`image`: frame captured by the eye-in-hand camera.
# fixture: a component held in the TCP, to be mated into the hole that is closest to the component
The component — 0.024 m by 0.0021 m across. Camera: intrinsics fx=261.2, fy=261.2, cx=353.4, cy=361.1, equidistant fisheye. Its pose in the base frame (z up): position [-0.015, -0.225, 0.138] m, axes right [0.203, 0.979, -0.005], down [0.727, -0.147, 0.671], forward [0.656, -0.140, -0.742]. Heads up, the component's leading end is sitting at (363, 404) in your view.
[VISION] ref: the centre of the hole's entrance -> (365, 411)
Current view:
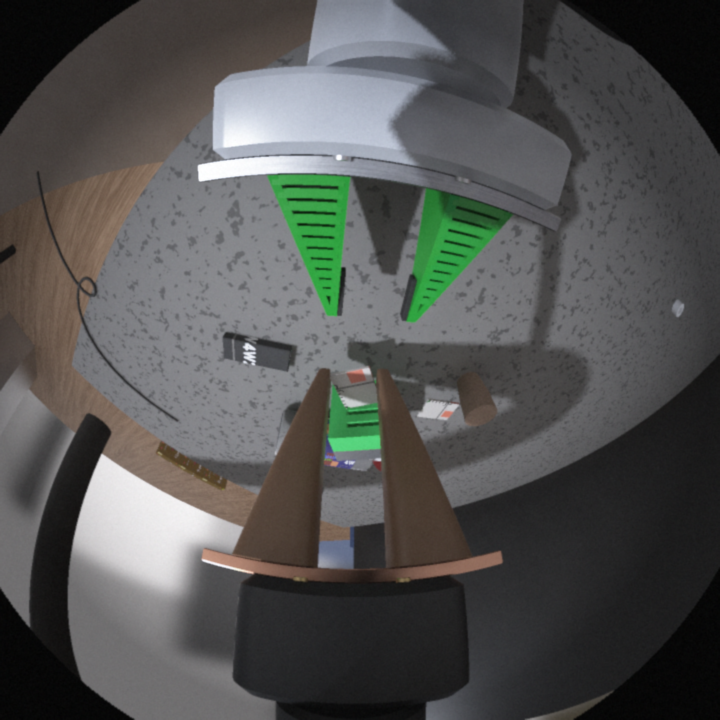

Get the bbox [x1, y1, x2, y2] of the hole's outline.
[347, 407, 383, 414]
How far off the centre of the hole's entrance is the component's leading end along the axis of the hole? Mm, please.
10.4 mm
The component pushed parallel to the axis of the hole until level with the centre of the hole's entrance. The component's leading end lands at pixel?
(364, 413)
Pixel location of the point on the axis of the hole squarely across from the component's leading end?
(363, 401)
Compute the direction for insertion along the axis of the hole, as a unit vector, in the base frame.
[1.00, -0.07, 0.00]
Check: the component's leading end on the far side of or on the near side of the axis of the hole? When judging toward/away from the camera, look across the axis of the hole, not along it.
near side
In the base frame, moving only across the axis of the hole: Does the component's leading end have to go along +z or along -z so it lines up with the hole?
-z
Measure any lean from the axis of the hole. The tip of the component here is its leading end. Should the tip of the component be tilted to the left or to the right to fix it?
The tip should be tilted to the left.
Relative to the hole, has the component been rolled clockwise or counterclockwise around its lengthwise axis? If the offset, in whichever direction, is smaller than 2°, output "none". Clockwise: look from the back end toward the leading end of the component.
none
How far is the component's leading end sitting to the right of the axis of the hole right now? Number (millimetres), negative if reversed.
-0.6
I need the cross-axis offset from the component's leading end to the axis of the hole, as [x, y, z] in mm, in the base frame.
[0.0, 0.4, -1.9]
